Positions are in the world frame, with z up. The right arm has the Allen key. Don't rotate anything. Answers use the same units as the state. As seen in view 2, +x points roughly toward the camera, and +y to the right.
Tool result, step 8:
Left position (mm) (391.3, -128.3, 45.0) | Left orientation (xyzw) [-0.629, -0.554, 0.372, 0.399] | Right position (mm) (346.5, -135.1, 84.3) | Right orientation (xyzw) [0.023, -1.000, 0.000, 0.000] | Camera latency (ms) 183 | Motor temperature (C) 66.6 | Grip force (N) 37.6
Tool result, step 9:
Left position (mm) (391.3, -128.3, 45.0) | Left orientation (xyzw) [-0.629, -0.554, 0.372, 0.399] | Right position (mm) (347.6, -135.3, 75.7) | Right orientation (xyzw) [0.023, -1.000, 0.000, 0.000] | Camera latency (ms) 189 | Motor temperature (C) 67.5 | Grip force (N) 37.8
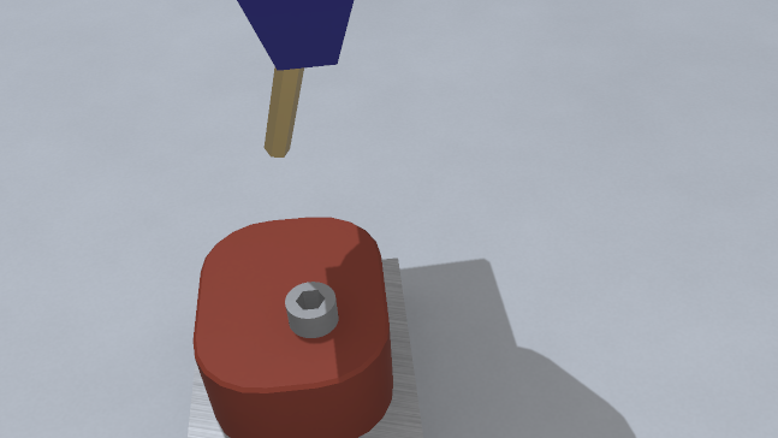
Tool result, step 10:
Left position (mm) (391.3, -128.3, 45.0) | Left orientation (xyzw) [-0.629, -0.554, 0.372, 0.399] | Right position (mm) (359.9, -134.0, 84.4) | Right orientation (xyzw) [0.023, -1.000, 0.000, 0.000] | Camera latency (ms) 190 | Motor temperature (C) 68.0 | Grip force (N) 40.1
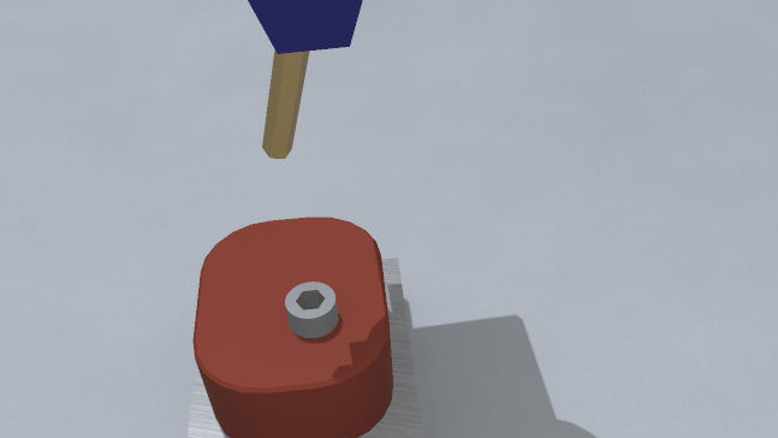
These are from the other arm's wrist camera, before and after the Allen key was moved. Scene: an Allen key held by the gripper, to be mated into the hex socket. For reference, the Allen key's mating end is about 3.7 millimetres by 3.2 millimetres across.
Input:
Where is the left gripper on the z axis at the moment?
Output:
45.0 mm

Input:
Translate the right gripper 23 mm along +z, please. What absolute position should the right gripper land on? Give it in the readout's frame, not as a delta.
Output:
(359.9, -134.0, 107.4)
